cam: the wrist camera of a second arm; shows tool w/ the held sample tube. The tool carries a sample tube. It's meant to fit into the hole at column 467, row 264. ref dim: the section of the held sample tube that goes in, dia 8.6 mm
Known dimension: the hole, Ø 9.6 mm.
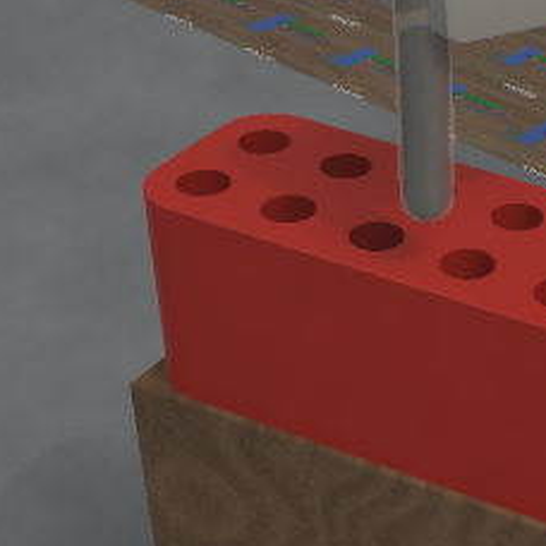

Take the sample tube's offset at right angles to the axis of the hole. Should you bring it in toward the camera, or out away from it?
Out away from it
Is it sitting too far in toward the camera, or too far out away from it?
Too far in toward the camera
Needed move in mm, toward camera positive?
-1.7 mm
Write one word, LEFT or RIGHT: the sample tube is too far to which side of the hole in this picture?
LEFT
